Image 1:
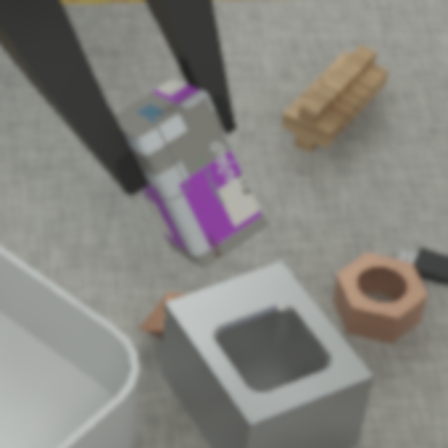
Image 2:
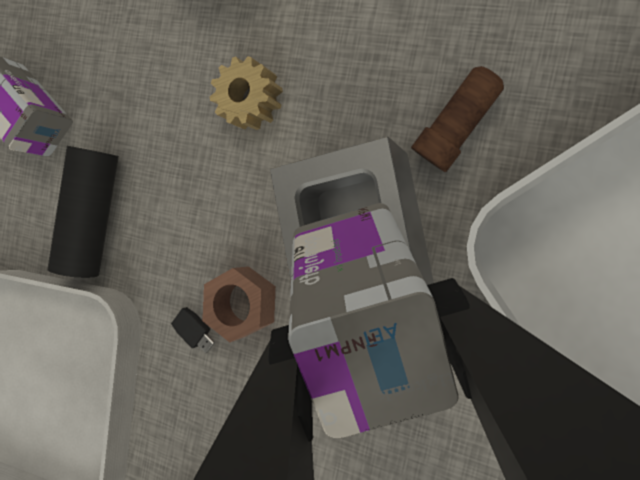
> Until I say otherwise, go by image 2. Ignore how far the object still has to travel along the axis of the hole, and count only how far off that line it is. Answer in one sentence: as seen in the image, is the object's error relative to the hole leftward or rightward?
Its error is rightward.
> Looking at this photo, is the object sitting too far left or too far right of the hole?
It's sitting too far right.
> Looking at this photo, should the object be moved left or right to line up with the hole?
It should be moved left.
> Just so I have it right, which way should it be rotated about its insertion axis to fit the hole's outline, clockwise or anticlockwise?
Clockwise
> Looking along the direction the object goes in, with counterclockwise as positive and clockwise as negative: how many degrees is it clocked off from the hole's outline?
2.3°
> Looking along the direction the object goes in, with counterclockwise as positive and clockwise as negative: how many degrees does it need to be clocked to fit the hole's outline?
-2.3°
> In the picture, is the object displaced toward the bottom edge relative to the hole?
Yes
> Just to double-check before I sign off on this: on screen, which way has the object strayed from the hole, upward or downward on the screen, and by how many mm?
Downward, 14.1 mm
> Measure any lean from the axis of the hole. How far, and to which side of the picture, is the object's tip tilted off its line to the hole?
20.1° to the left
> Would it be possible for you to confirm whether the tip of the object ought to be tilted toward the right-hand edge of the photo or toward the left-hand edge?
It ought to be tilted toward the right-hand edge.
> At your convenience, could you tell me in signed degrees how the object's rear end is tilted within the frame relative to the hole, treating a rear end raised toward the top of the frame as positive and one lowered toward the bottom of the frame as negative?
-22.1°
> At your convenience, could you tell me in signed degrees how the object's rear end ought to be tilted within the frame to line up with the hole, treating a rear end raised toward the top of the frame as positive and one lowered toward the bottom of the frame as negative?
+22.1°
